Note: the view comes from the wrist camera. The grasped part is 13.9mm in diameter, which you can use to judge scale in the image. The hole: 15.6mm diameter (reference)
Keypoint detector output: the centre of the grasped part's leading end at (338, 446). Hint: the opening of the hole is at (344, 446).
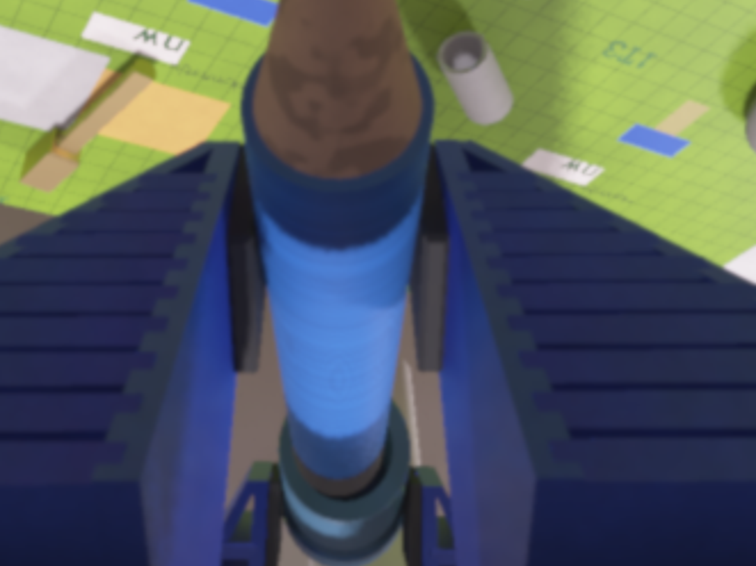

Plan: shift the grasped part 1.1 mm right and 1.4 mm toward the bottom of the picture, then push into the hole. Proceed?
Not yet. That move goes the wrong way. Shift the grasped part 1.1 mm right and 1.4 mm toward the top of the picture. Then push it straight in.
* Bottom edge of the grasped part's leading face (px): (337, 489)
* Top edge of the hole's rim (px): (344, 395)
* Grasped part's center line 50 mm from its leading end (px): (337, 340)
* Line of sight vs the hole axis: 12 degrees
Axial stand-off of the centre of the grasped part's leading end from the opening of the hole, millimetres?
Unclear from nearly end-on: roughly 0 to 14 mm. A side view would help.
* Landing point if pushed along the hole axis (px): (338, 456)
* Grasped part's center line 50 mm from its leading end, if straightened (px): (337, 340)
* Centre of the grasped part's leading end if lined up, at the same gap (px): (344, 436)
